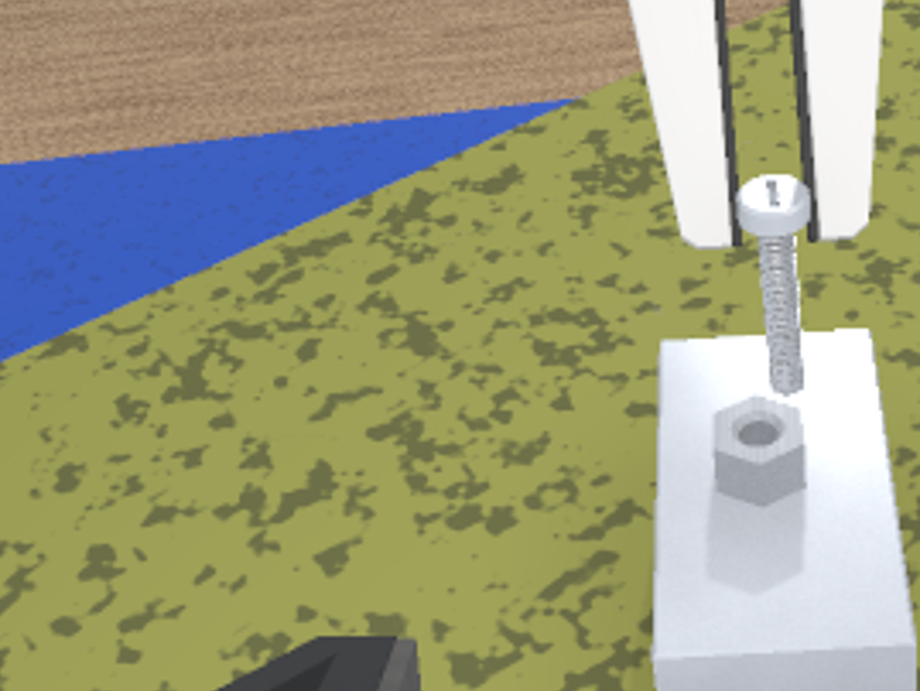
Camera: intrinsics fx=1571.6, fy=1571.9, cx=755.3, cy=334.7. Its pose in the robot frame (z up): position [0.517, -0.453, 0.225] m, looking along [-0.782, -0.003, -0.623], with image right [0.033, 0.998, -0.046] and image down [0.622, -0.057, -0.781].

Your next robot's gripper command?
Move the gripped screw 5.5 mm left and 1.5 mm to the far side. Then guide it straight in.
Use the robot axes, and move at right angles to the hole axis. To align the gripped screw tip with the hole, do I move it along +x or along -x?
-x
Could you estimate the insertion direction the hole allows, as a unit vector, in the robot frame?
[0.00, 0.00, -1.00]
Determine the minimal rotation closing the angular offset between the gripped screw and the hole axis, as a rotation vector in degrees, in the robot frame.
[-2, -1, 0]
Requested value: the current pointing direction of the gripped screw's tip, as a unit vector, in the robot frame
[-0.01, 0.03, -1.00]
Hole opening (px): (757, 428)
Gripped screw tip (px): (787, 385)
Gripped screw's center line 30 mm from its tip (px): (776, 242)
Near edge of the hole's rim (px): (758, 441)
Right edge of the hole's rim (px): (777, 427)
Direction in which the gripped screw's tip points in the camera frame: [0.07, 0.77, 0.63]
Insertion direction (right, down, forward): [0.05, 0.78, 0.62]
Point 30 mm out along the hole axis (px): (749, 291)
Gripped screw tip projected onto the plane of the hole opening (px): (789, 432)
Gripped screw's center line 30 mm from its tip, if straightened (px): (781, 240)
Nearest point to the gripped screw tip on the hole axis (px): (755, 381)
